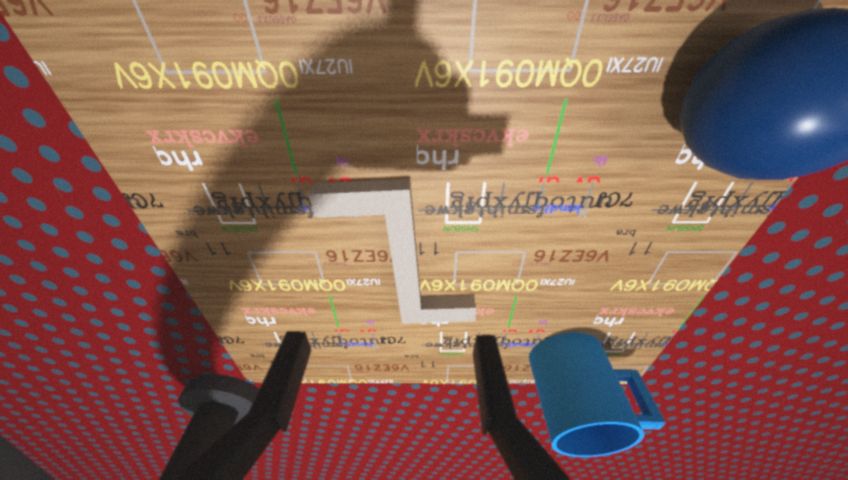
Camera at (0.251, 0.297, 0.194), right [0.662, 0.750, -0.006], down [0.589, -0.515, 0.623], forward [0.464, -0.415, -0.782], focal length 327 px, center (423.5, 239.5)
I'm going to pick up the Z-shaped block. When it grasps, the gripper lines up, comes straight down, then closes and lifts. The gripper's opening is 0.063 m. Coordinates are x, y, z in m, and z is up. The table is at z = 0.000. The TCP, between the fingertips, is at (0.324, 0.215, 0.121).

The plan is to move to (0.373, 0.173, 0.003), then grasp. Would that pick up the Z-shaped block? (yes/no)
yes

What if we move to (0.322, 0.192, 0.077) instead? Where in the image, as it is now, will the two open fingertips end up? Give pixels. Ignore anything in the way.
(303, 283) and (426, 286)

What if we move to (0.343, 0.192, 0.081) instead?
(333, 308) and (451, 310)
